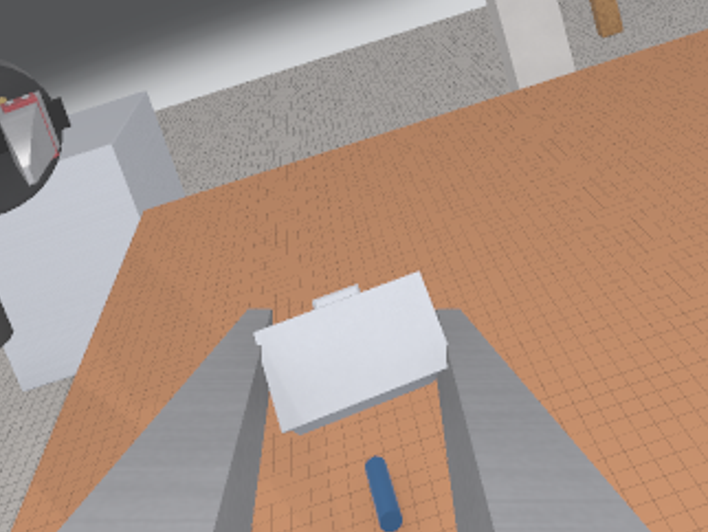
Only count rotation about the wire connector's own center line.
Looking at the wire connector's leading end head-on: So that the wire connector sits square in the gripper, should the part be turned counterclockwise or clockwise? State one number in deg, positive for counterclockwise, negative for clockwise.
20

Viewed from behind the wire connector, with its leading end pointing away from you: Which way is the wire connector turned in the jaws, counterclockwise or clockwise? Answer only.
Counterclockwise
